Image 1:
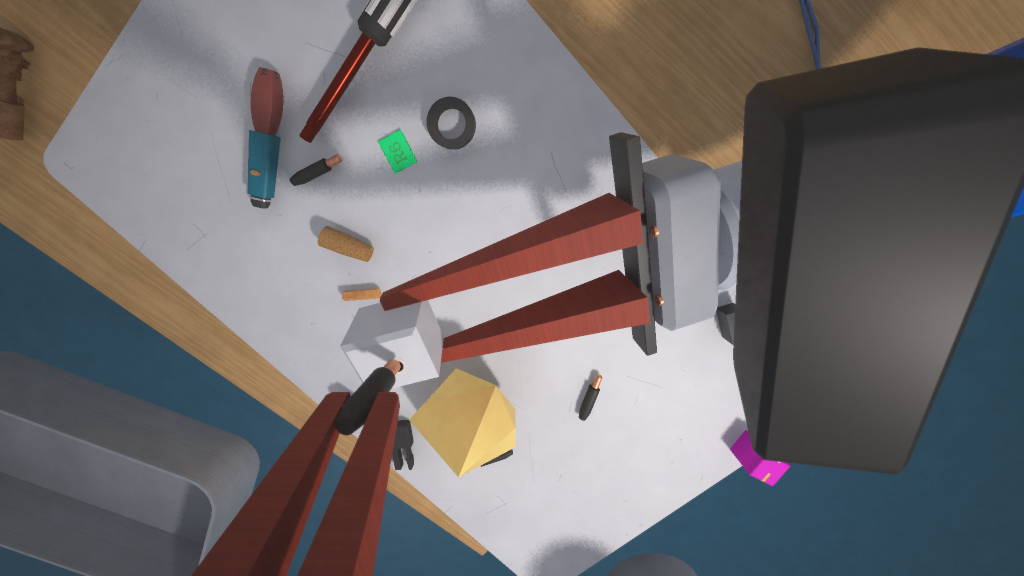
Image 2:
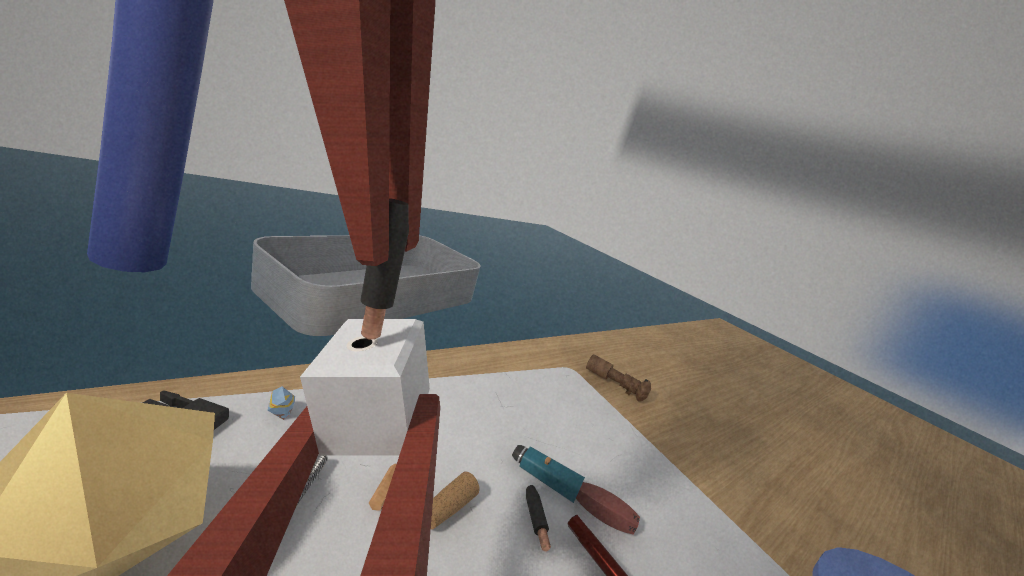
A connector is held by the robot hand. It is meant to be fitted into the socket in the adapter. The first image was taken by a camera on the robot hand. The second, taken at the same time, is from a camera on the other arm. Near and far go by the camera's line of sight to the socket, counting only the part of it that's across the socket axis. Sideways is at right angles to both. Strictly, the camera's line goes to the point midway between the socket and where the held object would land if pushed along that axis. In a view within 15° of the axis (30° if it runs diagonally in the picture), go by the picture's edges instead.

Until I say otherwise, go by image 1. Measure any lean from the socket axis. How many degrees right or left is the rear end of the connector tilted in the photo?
12.5° left.

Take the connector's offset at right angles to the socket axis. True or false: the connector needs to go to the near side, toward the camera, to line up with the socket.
False

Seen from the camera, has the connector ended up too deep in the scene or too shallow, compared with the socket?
Too shallow

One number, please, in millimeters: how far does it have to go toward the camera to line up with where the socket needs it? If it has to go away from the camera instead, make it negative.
-3.3 mm

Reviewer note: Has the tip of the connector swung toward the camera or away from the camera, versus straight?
The tip has swung 11.1° away from the camera.

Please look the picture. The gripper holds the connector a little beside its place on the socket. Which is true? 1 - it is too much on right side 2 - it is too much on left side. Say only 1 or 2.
2

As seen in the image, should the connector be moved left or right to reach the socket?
Right
